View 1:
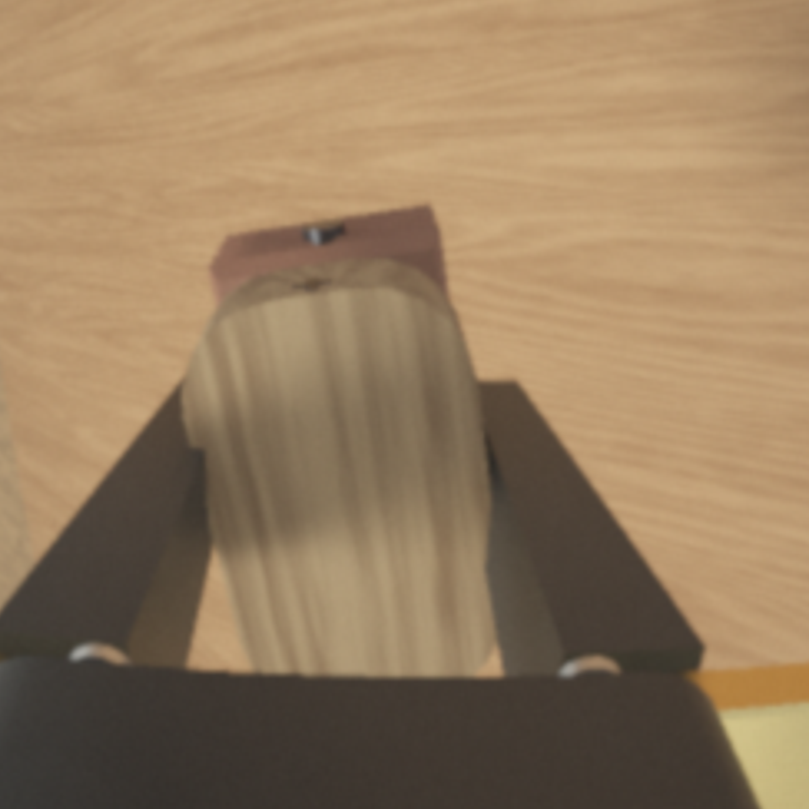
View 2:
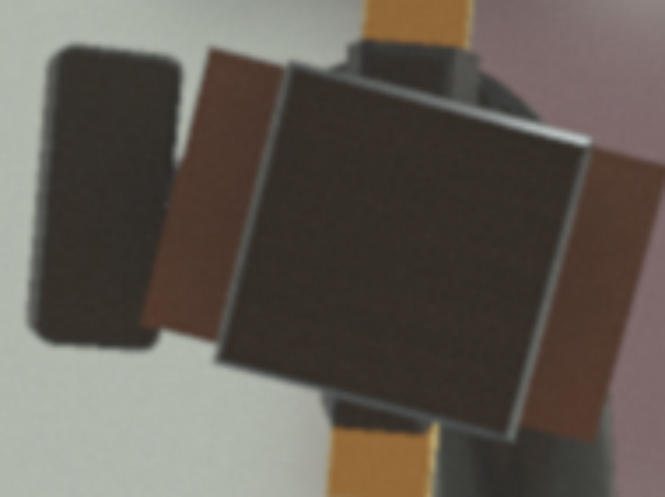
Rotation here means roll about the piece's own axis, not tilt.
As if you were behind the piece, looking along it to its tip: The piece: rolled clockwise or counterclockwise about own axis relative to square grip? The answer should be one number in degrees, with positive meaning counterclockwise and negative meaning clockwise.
+10.0
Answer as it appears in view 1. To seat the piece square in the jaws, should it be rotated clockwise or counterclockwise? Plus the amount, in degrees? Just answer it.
Clockwise, 10.0 degrees
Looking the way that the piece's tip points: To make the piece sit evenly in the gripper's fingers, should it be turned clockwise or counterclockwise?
Clockwise
